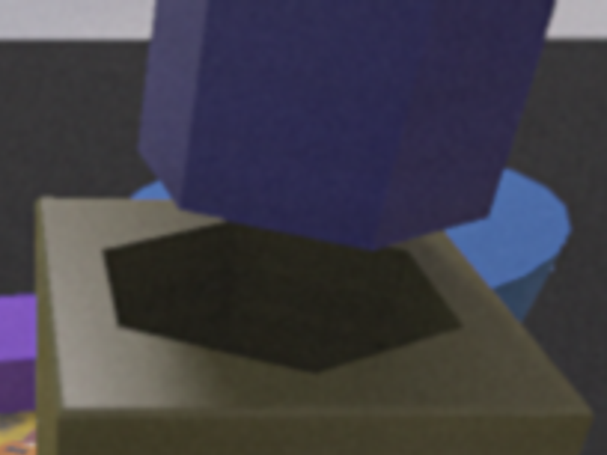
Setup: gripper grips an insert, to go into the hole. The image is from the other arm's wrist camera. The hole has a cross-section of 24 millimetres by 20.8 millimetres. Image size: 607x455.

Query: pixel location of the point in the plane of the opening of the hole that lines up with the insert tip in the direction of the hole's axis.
(297, 248)
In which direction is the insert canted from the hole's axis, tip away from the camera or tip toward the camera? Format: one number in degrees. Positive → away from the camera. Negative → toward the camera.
-1
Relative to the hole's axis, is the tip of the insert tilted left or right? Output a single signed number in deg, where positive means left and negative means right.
3
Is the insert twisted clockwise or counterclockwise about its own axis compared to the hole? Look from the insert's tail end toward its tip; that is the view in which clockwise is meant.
Counterclockwise
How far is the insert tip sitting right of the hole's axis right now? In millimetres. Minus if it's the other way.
1.2
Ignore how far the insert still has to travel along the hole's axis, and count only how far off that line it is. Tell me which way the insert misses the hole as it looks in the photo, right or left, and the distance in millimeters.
Right, 1.2 millimeters
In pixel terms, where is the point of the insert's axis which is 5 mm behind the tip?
(325, 97)
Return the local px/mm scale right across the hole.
16.0
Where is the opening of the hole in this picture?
(273, 286)
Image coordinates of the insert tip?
(307, 183)
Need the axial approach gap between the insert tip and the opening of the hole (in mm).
4.2
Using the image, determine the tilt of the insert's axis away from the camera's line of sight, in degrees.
74
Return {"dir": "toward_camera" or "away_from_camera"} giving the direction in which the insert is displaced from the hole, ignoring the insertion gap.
{"dir": "away_from_camera"}
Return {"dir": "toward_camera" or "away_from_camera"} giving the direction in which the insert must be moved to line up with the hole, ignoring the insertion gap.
{"dir": "toward_camera"}
